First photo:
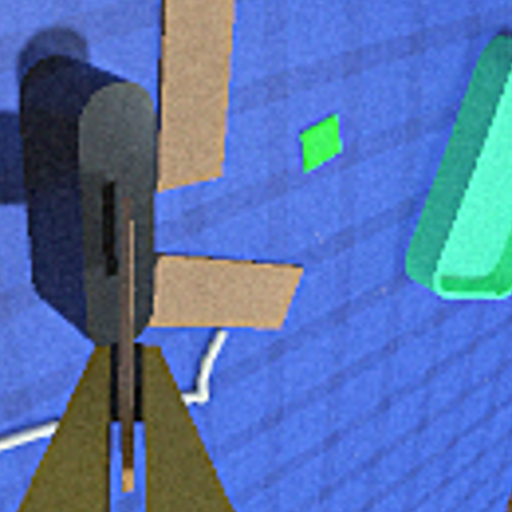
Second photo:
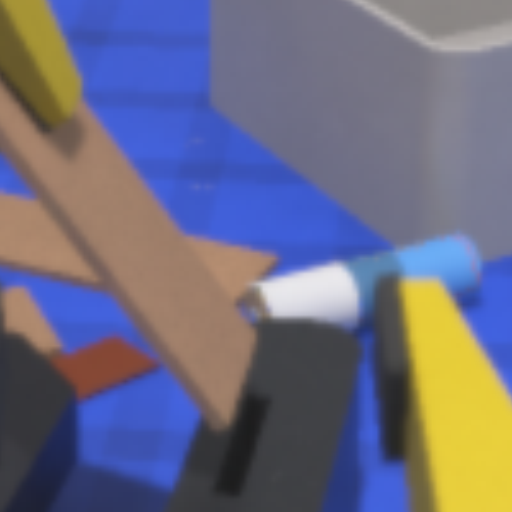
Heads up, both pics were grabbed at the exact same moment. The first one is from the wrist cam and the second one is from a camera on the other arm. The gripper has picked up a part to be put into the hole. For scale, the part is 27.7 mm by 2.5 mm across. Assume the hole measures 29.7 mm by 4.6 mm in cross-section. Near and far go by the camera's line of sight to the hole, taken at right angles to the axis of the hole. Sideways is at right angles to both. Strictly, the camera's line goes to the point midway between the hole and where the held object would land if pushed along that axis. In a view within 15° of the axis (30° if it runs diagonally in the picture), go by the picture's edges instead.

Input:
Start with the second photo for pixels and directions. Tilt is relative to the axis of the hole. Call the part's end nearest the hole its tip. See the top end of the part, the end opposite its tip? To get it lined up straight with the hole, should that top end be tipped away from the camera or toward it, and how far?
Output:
Toward the camera, 6 degrees.
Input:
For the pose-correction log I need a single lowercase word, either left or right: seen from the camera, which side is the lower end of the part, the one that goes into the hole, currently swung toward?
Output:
right
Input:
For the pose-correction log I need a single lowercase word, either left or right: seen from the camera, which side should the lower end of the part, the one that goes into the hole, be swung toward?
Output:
left
